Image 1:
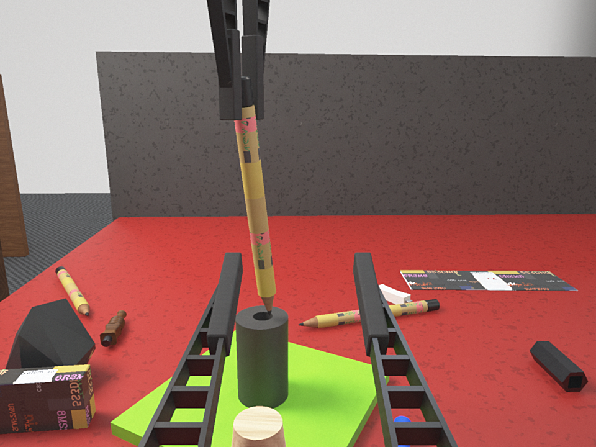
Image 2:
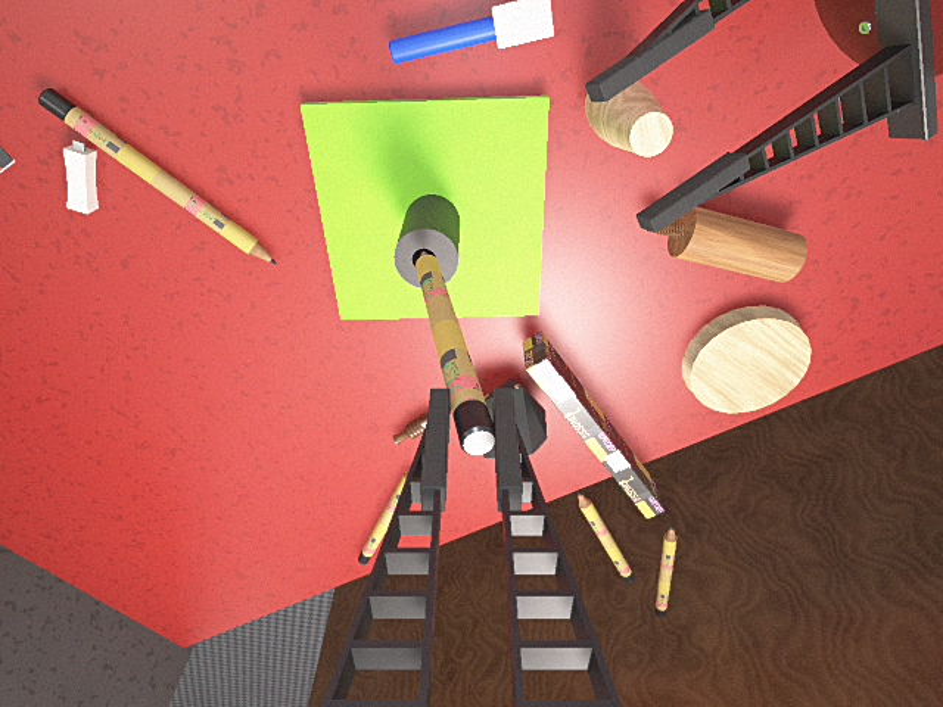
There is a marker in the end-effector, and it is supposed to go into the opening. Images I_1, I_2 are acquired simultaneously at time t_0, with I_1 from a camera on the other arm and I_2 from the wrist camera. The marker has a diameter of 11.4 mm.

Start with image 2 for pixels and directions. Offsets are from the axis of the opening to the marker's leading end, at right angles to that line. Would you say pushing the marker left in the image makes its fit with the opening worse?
Yes

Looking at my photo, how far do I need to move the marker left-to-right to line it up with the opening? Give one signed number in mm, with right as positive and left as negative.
+1.3 mm

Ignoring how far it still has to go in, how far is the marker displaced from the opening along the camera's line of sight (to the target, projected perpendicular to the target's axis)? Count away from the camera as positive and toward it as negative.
-5.4 mm

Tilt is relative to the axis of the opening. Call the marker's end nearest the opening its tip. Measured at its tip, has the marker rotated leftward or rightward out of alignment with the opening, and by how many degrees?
Leftward, 10.4°

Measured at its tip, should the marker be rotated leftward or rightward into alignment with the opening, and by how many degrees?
Rightward, 10.4°

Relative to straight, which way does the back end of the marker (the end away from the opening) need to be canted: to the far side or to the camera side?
Far side

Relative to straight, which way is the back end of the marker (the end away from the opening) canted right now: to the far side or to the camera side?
Camera side

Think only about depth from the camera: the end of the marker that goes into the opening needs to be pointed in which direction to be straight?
Toward the camera
